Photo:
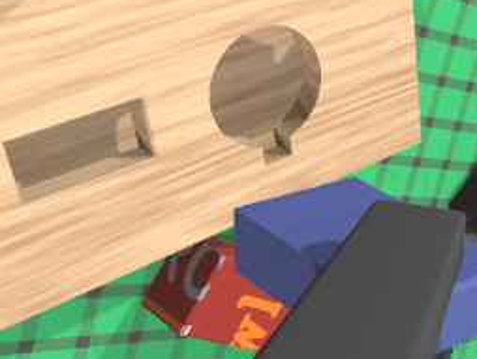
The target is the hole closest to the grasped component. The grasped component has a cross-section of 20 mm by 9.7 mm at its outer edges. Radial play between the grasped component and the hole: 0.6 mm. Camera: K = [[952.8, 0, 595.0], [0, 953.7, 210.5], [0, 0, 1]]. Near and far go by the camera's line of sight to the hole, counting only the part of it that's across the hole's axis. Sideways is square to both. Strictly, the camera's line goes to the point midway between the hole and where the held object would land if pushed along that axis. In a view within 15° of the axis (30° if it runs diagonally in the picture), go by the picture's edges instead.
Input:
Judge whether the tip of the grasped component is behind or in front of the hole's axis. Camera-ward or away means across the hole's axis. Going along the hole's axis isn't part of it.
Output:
behind
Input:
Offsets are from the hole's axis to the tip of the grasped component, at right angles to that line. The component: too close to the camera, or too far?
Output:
Too far
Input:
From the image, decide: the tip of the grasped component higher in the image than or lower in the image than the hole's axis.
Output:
higher
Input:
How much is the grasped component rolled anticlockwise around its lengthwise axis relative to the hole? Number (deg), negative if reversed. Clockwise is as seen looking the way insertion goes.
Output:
-10
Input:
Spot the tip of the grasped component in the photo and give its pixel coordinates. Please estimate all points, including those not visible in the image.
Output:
(293, 219)
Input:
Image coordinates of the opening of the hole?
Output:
(84, 151)
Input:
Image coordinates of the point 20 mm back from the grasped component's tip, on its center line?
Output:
(383, 275)
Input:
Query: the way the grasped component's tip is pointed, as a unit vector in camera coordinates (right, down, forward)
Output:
[-0.77, -0.37, 0.52]
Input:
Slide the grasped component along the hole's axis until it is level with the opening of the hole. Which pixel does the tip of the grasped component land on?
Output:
(152, 130)
